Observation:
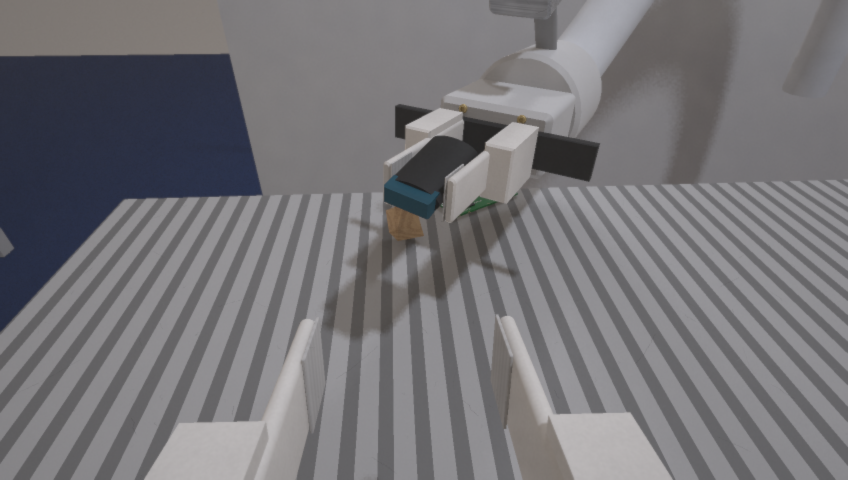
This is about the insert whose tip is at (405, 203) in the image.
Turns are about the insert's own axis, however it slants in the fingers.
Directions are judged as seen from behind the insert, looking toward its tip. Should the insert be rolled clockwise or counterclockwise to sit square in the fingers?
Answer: Clockwise
